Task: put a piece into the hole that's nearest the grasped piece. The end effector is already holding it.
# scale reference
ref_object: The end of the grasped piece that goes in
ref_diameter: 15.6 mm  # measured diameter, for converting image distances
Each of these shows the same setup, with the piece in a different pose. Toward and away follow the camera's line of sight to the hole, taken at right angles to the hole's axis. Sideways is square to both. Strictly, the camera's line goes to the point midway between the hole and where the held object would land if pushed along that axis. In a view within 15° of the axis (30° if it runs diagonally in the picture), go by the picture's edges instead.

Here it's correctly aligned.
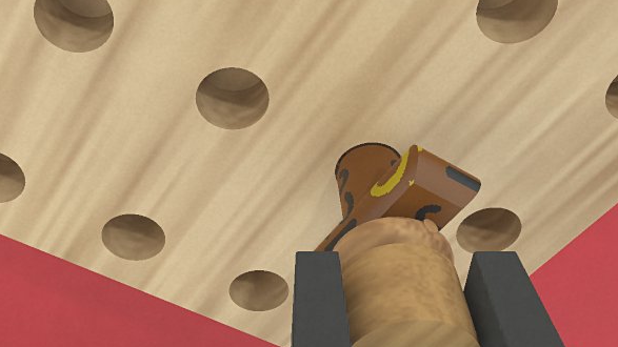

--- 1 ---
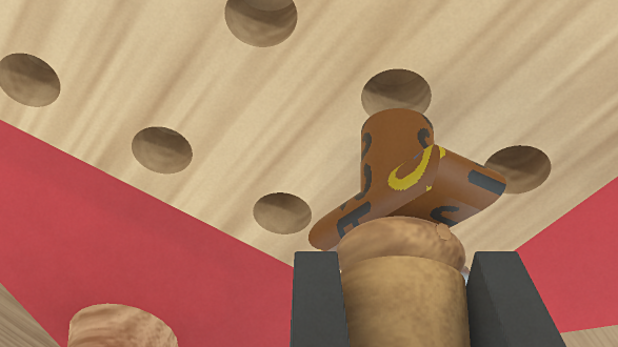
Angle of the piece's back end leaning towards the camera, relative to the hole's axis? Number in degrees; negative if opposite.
-15.5
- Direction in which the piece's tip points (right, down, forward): [0.10, -0.83, 0.55]

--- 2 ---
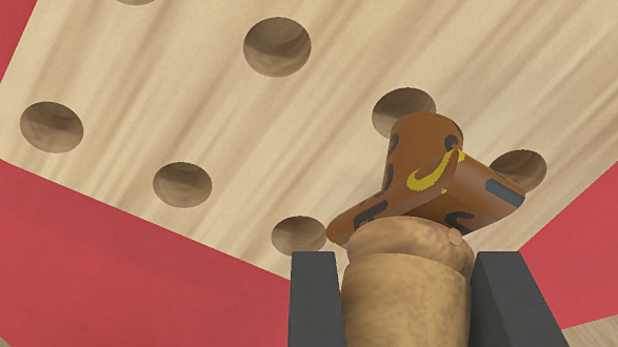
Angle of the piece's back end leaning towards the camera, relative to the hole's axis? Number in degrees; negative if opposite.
-12.4
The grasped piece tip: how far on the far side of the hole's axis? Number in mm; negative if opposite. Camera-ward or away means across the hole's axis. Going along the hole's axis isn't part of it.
-8.3
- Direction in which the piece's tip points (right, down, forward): [0.24, -0.80, 0.55]

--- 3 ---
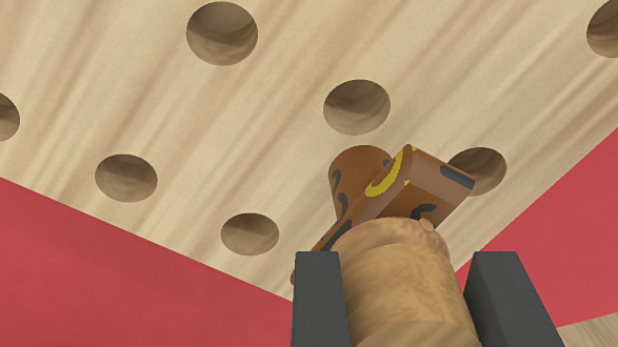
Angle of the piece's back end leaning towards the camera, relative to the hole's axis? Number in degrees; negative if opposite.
-0.7
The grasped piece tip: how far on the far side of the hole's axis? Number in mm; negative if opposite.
9.4
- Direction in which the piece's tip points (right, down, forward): [-0.04, -0.60, 0.80]

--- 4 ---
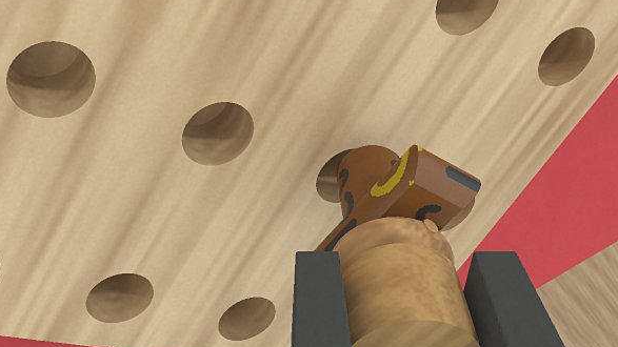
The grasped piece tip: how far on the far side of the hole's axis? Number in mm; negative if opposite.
-1.3
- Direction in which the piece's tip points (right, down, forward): [0.00, -0.60, 0.80]

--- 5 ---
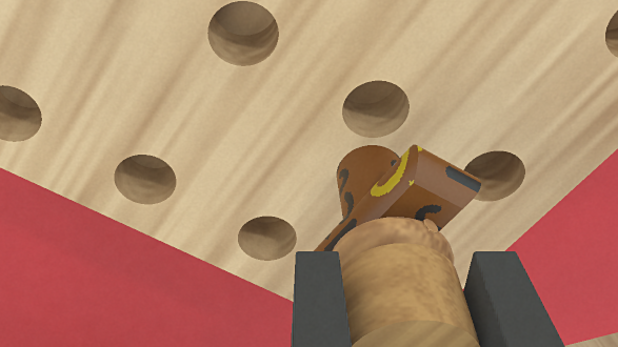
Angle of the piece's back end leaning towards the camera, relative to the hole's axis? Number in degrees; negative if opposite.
-2.5
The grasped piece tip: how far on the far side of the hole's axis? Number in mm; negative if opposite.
8.3
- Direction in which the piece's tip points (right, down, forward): [0.00, -0.60, 0.80]

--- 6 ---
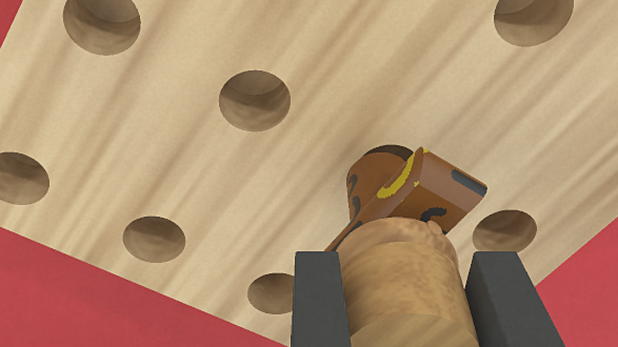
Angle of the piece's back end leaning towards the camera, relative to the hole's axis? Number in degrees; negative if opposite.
2.6
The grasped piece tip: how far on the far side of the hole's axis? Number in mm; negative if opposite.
-0.7
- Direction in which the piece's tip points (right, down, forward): [0.05, -0.55, 0.83]

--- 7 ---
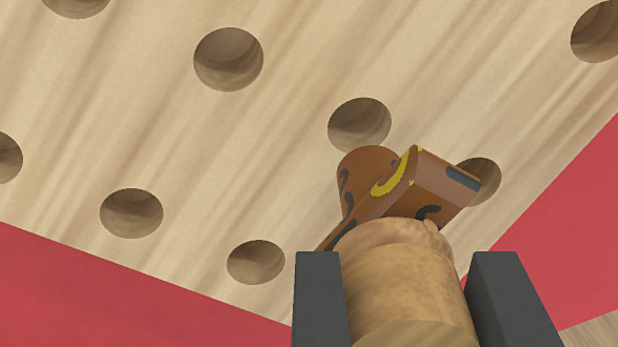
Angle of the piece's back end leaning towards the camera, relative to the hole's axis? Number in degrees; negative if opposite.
-1.0
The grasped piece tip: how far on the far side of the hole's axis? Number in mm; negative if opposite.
4.0
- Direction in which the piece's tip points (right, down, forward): [0.00, -0.60, 0.80]
